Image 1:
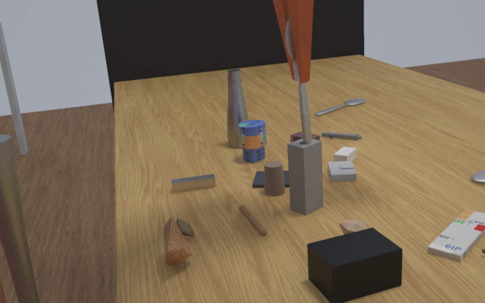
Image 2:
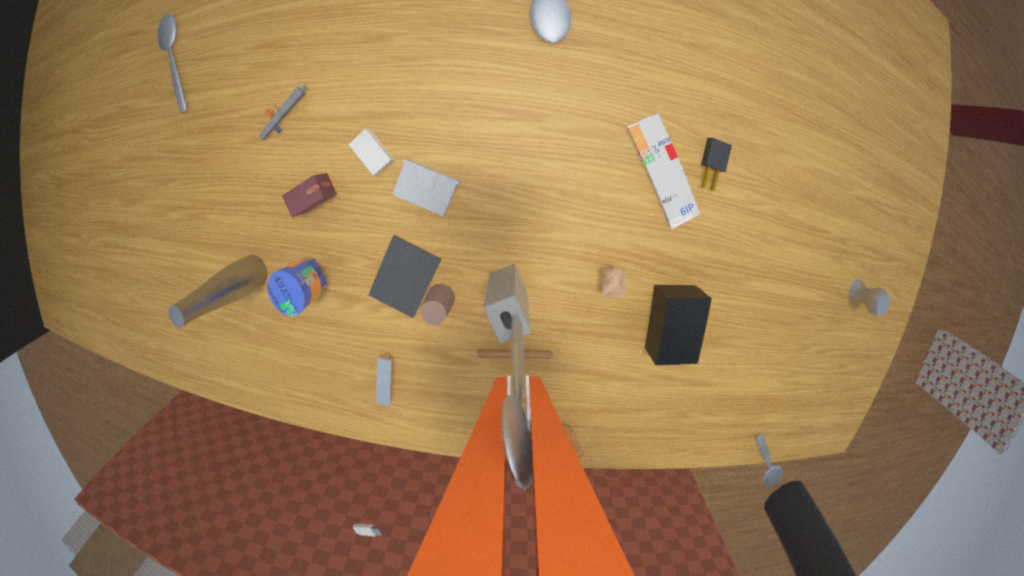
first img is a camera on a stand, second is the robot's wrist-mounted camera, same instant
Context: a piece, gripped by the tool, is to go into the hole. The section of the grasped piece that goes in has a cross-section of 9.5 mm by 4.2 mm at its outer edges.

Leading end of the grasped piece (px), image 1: (308, 143)
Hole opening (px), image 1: (304, 142)
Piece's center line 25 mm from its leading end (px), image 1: (305, 116)
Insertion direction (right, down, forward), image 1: [0.07, 0.94, 0.32]
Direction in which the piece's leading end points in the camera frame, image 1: [0.14, 0.93, 0.34]
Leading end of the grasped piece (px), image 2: (517, 319)
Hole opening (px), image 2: (507, 320)
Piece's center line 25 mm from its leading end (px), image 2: (517, 342)
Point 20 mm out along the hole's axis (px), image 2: (506, 336)
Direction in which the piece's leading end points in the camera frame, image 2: [0.00, -0.41, 0.91]
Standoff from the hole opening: 0.3 mm
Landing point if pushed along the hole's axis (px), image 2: (517, 319)
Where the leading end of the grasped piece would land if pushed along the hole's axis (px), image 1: (308, 143)
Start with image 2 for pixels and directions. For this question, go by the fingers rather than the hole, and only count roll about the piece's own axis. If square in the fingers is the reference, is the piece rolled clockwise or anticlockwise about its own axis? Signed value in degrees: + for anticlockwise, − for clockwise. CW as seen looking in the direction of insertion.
+21
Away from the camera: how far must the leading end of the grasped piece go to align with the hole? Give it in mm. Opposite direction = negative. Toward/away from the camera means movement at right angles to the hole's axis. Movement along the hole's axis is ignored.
+0.8
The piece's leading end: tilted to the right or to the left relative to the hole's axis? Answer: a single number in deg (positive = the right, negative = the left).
0
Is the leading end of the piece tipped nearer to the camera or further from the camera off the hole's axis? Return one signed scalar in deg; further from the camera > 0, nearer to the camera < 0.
-4
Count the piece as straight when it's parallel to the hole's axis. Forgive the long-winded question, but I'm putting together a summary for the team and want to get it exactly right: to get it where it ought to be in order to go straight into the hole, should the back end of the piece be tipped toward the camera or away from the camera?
Toward
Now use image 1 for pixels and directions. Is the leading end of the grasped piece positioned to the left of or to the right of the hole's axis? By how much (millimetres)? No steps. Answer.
Right, 3.1 mm
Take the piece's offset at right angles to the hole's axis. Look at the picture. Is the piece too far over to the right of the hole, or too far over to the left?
right
